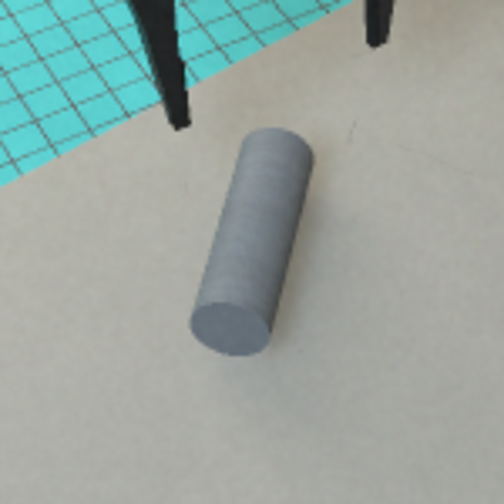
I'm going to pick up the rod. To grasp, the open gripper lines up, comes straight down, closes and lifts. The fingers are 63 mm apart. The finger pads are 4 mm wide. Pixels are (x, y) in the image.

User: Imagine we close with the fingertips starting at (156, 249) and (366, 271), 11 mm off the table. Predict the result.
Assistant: It's held firmly, and lifts cleanly.
